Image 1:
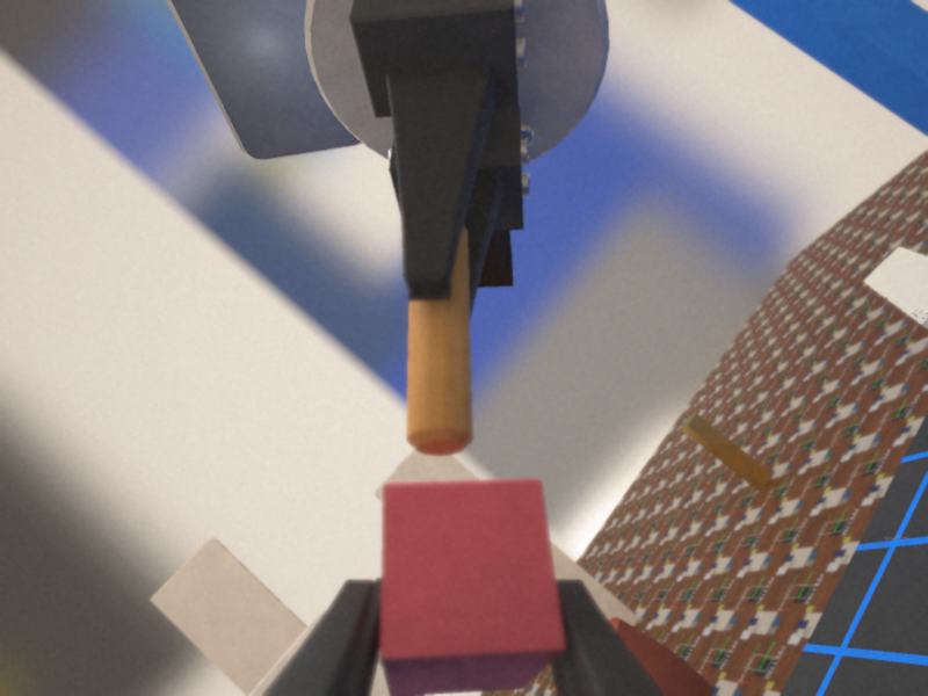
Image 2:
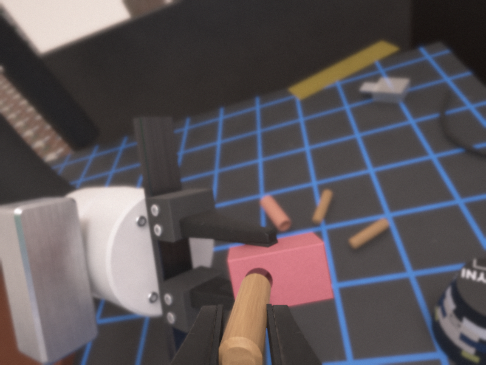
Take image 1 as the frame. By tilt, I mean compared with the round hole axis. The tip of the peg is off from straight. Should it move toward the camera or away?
toward
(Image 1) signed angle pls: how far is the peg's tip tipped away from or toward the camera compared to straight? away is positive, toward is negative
+8°
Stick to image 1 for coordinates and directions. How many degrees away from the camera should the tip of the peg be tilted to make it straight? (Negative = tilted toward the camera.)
-8°
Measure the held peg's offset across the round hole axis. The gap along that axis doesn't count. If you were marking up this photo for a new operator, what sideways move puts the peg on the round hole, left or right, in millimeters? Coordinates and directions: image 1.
Right, 1.3 mm
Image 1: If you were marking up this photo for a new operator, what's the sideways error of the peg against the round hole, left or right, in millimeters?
Left, 1.3 mm
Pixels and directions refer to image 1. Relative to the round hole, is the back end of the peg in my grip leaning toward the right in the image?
Yes
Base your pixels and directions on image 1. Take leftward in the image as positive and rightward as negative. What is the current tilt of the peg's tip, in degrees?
2°
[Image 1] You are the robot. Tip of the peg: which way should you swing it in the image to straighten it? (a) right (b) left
a
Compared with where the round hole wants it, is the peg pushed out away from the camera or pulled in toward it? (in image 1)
Pulled in
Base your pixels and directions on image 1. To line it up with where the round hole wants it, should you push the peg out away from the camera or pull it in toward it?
Push out
